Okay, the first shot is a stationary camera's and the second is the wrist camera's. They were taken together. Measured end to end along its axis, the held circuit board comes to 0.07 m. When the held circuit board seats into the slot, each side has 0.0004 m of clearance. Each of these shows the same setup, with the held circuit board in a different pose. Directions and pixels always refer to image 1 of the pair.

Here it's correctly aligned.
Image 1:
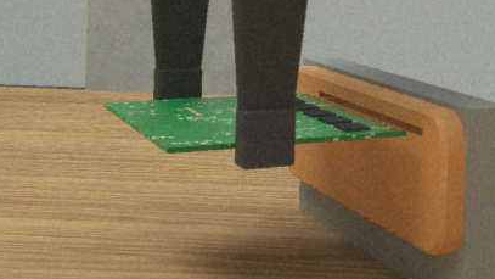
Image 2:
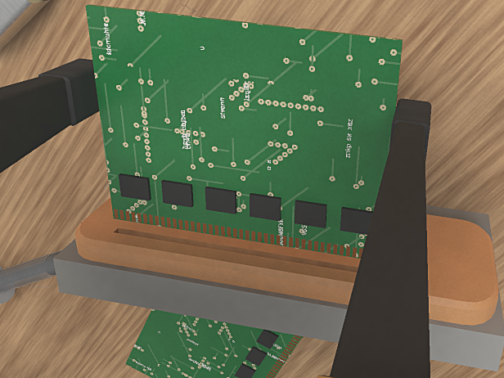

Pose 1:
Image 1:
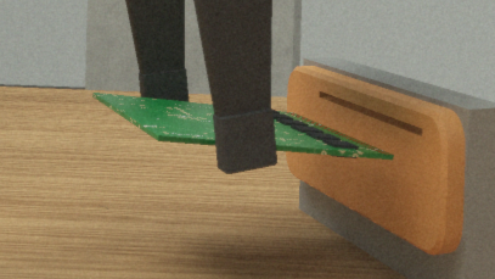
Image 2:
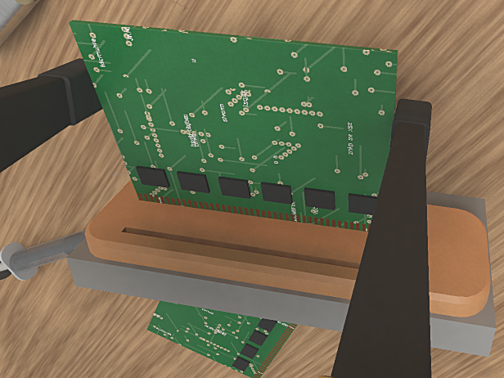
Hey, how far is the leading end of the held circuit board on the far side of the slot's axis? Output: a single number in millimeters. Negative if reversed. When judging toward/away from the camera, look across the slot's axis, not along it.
4.0
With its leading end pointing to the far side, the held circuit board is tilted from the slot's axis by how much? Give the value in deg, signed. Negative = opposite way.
2
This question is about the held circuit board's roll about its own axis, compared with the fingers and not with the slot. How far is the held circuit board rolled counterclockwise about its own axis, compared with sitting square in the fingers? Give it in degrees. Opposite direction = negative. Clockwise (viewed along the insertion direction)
0
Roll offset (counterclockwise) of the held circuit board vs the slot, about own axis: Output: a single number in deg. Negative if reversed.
0
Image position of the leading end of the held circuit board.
(338, 134)

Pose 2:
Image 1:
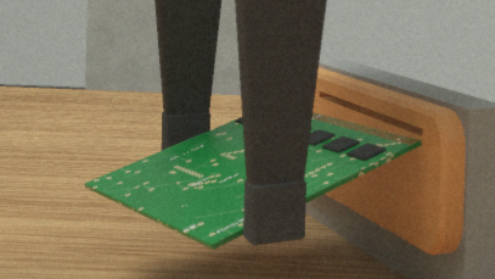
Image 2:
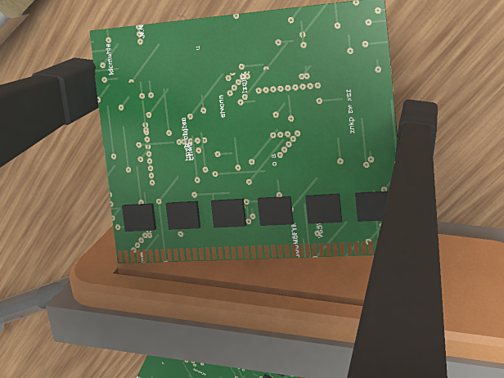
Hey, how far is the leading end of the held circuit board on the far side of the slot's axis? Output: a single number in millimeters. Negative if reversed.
-1.2
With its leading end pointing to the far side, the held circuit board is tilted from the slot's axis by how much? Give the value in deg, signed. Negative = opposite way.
8
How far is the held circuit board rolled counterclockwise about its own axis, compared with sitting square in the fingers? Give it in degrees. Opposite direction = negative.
-2
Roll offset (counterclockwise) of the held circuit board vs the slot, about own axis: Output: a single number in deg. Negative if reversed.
-2
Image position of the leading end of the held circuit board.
(343, 121)

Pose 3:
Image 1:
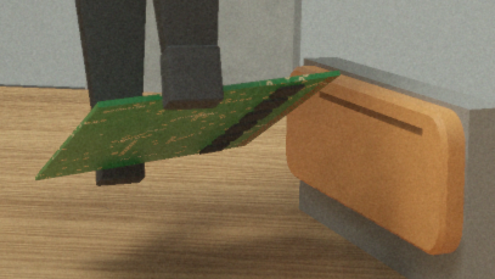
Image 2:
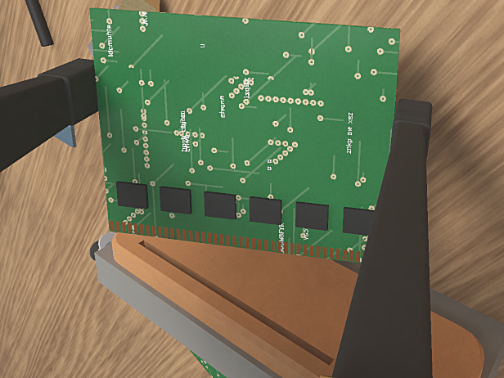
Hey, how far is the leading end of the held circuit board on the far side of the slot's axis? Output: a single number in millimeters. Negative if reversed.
9.0
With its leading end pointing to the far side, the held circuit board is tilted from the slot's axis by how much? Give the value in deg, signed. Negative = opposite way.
4
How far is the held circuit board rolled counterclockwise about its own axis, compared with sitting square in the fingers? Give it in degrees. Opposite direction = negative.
0
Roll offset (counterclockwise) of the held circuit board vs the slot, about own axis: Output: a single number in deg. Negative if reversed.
23
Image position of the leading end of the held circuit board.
(288, 111)
